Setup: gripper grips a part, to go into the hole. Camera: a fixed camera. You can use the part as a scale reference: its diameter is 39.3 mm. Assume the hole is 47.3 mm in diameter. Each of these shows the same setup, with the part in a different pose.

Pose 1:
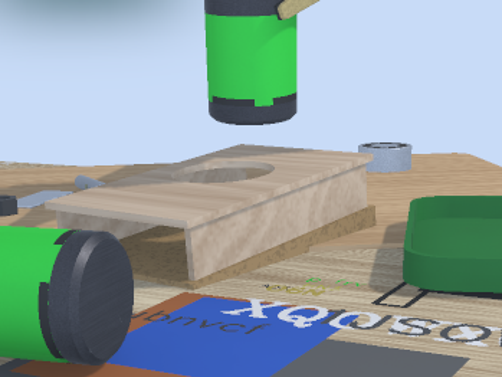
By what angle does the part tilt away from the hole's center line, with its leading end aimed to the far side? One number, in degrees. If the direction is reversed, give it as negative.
3
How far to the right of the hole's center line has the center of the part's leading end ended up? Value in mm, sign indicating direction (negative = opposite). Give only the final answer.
15.4
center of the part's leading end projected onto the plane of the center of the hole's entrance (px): (256, 169)
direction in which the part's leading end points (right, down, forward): [0.02, 0.91, 0.41]

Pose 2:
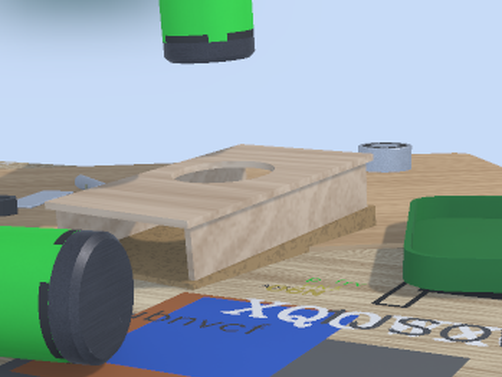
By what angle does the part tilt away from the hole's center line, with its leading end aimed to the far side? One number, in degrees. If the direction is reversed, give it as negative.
0
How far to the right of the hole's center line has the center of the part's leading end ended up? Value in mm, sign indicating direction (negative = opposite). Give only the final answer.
-1.7
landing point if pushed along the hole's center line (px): (219, 173)
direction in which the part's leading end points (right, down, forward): [0.06, 0.93, 0.36]

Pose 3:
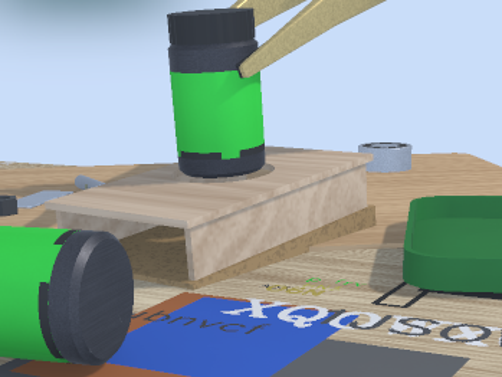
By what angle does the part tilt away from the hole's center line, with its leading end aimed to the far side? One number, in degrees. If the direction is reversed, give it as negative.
0
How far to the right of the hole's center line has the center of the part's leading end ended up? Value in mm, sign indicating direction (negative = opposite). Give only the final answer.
0.0
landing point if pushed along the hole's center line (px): (222, 171)
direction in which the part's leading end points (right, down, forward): [0.06, 0.93, 0.36]
